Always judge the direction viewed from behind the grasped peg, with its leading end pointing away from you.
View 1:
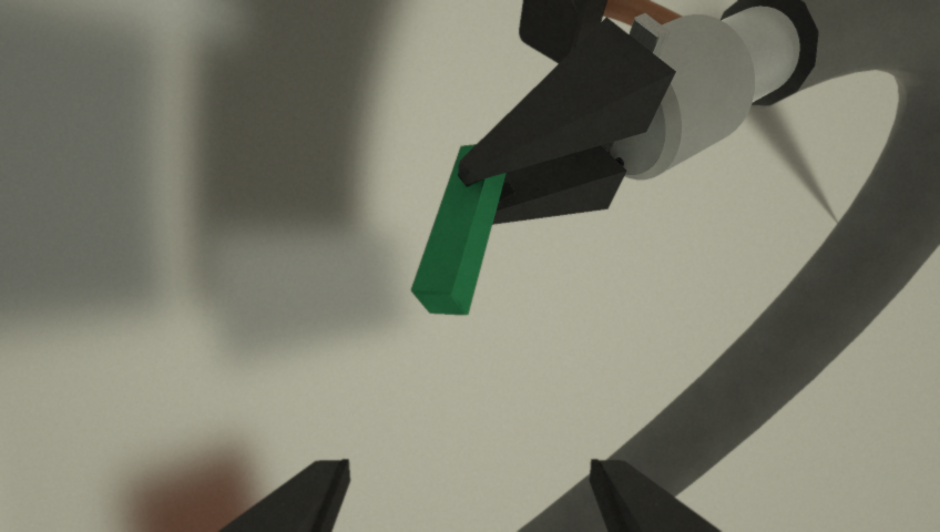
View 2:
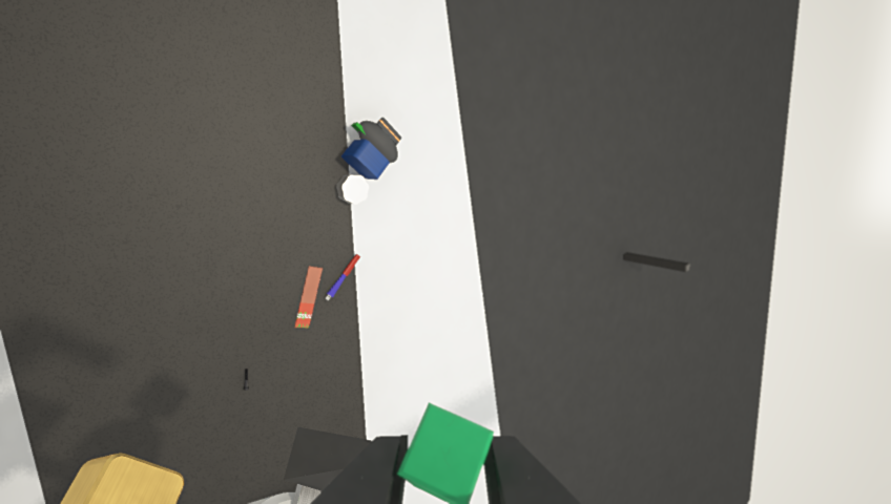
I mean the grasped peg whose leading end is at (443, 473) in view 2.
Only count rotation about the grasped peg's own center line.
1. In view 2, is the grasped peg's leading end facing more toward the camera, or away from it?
away
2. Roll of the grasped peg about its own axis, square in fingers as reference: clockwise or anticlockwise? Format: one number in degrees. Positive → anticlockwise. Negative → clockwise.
-23
